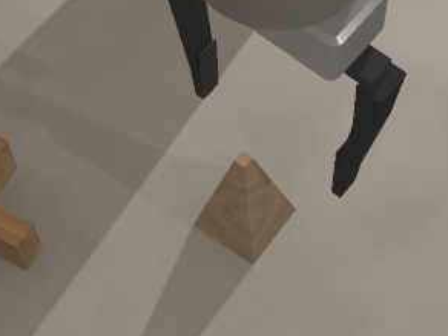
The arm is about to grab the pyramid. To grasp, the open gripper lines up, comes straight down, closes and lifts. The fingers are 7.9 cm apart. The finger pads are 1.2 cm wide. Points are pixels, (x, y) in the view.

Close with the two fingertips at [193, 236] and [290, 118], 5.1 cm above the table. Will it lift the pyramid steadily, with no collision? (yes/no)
yes
